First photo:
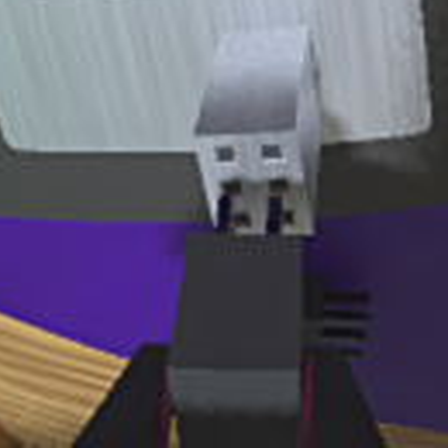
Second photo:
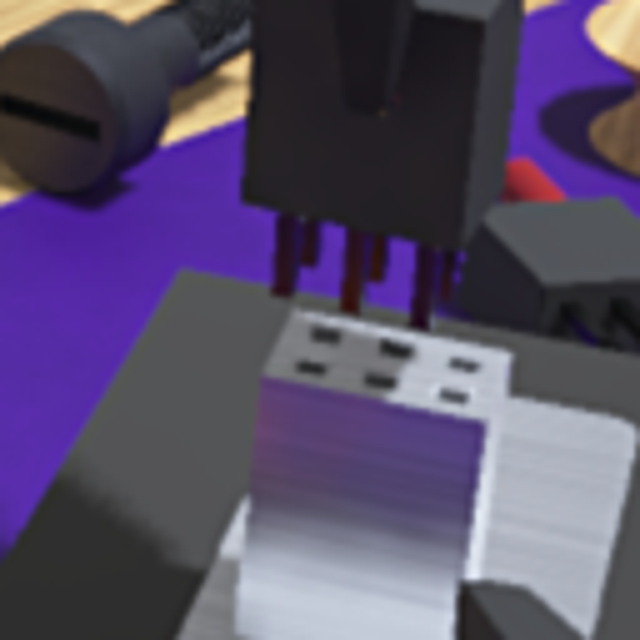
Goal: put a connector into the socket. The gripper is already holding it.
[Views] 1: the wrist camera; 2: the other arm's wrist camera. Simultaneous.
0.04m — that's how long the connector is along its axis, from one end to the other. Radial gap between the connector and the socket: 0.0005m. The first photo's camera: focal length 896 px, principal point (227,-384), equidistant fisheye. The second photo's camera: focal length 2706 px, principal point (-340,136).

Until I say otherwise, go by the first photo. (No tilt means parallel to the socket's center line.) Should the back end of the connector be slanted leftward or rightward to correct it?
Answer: It should be slanted leftward.
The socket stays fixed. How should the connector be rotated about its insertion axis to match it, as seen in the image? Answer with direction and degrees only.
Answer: counterclockwise 7 degrees
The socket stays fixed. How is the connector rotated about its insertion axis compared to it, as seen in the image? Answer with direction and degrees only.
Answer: clockwise 7 degrees
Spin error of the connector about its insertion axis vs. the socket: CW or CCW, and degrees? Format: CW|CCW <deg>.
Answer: CW 7
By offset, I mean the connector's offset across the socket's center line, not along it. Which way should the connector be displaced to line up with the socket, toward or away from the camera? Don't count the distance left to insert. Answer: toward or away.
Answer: toward
